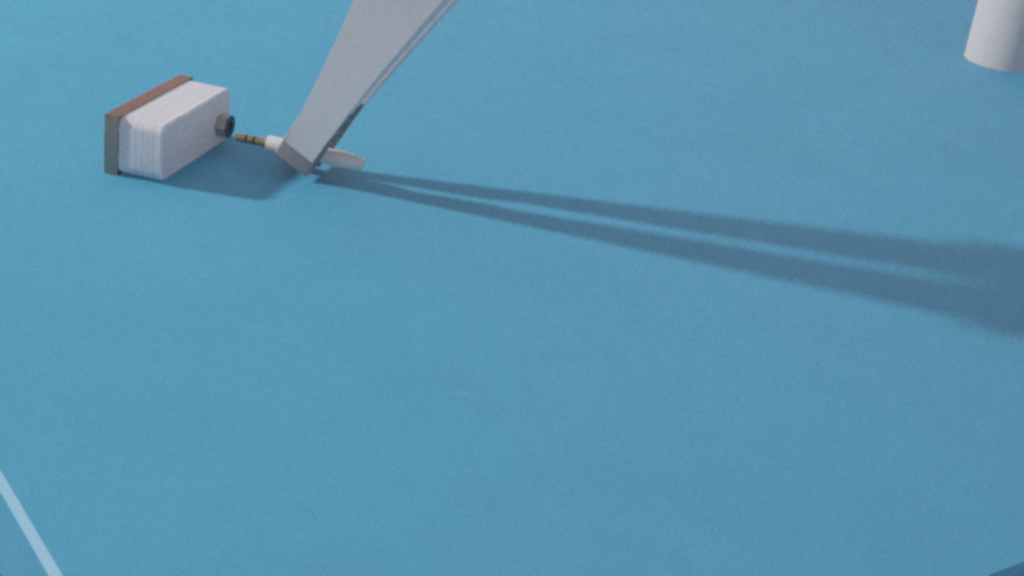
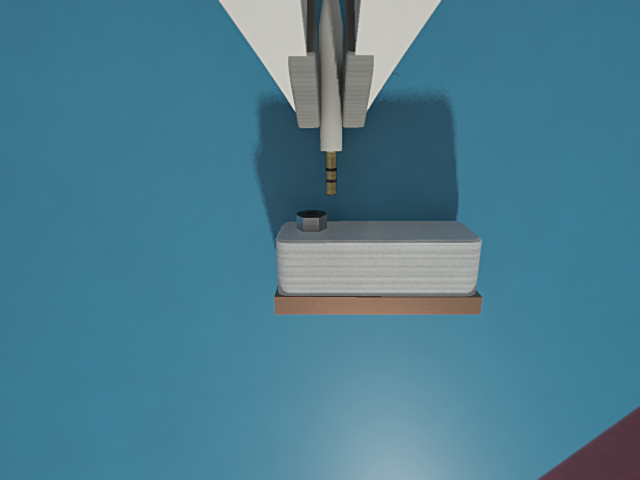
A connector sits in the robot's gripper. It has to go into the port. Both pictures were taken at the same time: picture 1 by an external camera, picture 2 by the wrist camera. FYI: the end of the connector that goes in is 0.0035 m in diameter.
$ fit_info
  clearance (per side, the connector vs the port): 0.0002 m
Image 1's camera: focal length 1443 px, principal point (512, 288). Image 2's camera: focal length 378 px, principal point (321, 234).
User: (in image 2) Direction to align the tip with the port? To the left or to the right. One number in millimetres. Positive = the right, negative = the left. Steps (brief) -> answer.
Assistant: Tip at (331, 194), port at (311, 213)
Gap along the axis ≈ 5.8 mm
Pushed straight in, it lands at (331, 212)
Its miss has a component of 20.0 px to the right
Scale that way ≈ 3.09 px/mm
Offset = 20.0 / 3.09 = 6.5 mm
Answer: -6.5
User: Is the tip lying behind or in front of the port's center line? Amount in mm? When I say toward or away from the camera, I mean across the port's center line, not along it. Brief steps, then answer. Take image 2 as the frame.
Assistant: Image 2: tip at (331, 194), port at (311, 213)
Image 1: tip at (236, 136), port at (230, 126)
Let g be the gap along the axis, d the offset away from image 2's camera, and s the offset to the right in image 2
s ≈ 6.5 mm
In image 2 it looks 5.8 mm out along the axis: 0.97 g + 0.24 d - 0.01 s = 5.8
In image 1 it looks 3.5 mm across the axis (down is positive): 0.93 d + 0.38 s = 3.5
Solving: g = 5.8 mm, d = 1.1 mm
Answer: 1.1 mm behind
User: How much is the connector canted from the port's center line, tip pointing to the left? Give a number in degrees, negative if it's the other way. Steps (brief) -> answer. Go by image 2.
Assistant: Tip at (331, 194)
50 mm back along its center line: (330, 20)
If it were straight, that would be at (330, 20)
The difference has a component of 0.0 px to the left
At about 3.54 px/mm, that's 0.0 / 3.54 = 0.0 mm
Its rear end leans asin(0.0 / 50) = 0° that way
Answer: 0
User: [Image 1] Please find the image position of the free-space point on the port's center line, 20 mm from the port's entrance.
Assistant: (275, 136)
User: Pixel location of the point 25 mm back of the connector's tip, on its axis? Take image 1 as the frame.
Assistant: (293, 148)
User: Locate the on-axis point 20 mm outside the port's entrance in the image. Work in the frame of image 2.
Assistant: (310, 150)
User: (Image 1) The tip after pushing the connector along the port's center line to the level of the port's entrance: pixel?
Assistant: (223, 133)
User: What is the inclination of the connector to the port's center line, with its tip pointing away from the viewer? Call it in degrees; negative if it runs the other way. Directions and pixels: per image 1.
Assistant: 0
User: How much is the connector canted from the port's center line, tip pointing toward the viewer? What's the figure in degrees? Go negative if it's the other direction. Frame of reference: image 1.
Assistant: 0
